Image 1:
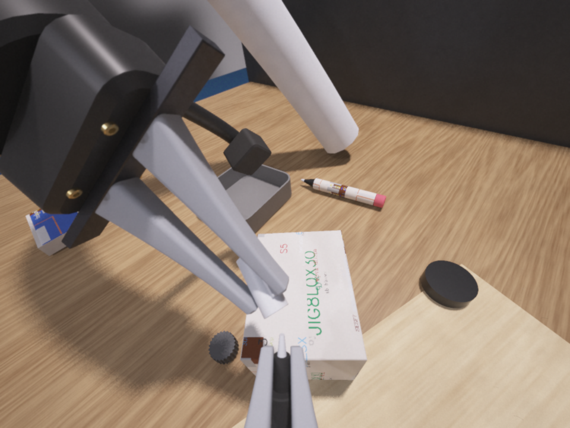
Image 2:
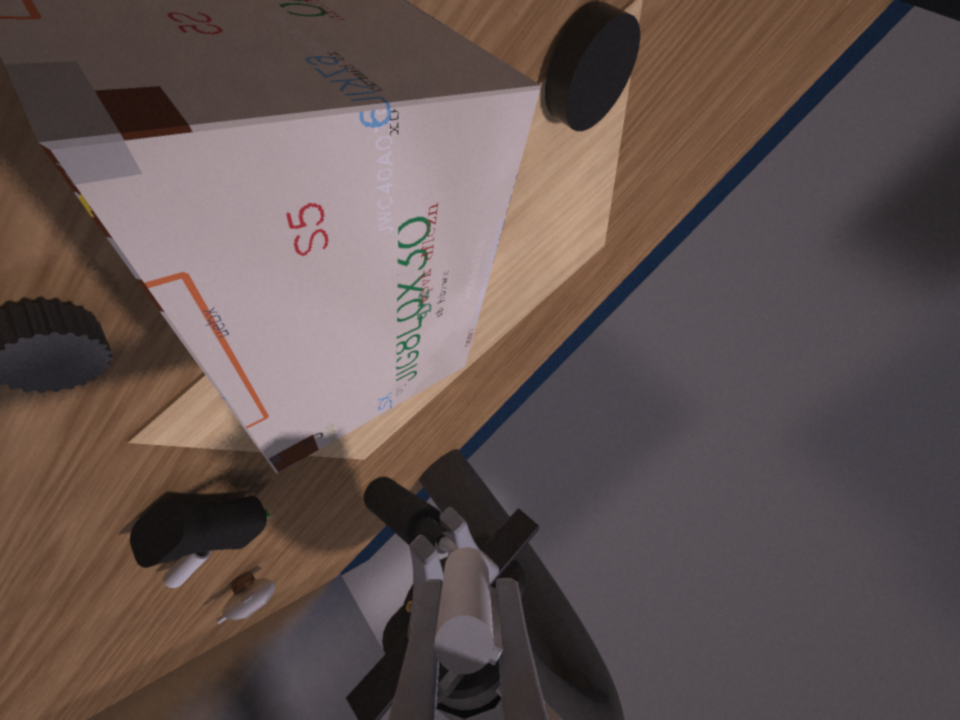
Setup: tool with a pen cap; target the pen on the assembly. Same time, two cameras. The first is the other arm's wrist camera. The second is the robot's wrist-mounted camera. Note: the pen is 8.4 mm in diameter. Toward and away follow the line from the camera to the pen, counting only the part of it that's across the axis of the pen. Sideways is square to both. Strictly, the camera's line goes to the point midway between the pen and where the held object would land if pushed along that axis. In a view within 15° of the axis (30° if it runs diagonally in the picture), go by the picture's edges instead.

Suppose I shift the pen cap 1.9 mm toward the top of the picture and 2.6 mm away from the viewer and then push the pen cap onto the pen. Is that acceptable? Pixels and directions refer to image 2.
Not yet. Tilt the pen cap's back end 24° toward the top of the picture and 26° away from the viewer, pivoting on its leading end. Then make that move, and guide it straight on.
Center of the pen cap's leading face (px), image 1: (276, 311)
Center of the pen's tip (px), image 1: (281, 334)
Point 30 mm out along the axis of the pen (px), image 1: (282, 268)
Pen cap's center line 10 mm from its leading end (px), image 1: (266, 292)
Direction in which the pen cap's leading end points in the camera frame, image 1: [0.50, 0.80, -0.33]
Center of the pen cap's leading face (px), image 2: (466, 568)
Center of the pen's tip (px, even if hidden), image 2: (458, 553)
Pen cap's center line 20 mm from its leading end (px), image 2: (465, 613)
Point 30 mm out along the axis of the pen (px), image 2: (519, 600)
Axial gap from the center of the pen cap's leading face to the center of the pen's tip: 9.5 mm
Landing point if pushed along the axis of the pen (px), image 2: (450, 555)
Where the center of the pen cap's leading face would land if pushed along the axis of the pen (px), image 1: (276, 332)
